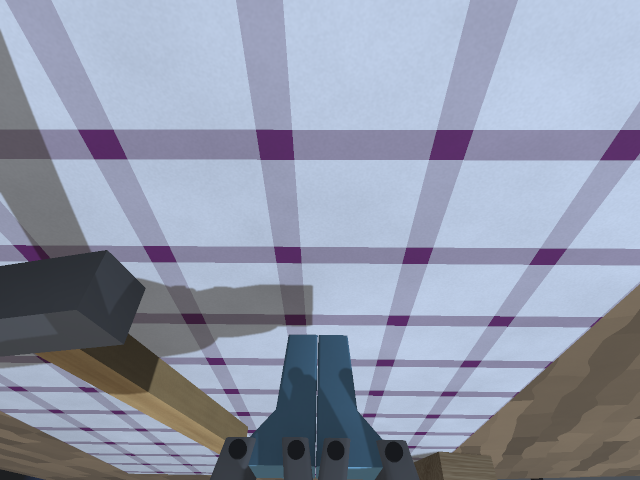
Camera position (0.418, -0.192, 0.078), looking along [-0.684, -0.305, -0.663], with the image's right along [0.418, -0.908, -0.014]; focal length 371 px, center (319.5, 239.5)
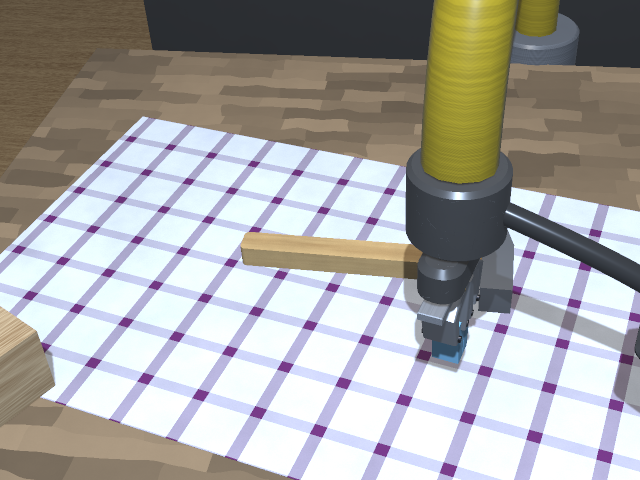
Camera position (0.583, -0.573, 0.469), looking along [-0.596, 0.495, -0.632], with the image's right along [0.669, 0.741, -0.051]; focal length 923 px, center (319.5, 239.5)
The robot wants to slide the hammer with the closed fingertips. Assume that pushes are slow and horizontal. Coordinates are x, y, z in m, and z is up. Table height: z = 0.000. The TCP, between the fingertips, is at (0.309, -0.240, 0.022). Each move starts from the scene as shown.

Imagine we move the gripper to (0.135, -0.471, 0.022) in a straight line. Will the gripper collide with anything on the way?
Yes.

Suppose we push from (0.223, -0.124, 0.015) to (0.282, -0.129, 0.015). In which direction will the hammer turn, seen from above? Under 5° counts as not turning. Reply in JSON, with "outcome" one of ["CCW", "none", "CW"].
{"outcome": "CW"}

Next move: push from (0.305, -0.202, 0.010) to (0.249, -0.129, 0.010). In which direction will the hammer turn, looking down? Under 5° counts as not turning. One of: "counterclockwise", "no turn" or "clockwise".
counterclockwise

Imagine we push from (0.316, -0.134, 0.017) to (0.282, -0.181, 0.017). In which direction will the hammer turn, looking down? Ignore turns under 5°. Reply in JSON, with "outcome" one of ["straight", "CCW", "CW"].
{"outcome": "CW"}

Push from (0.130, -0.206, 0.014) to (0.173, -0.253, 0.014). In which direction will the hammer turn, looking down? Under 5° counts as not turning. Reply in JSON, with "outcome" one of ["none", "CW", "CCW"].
{"outcome": "CCW"}

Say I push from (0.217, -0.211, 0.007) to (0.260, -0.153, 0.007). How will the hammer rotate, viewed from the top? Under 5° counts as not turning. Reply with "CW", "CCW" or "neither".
CW
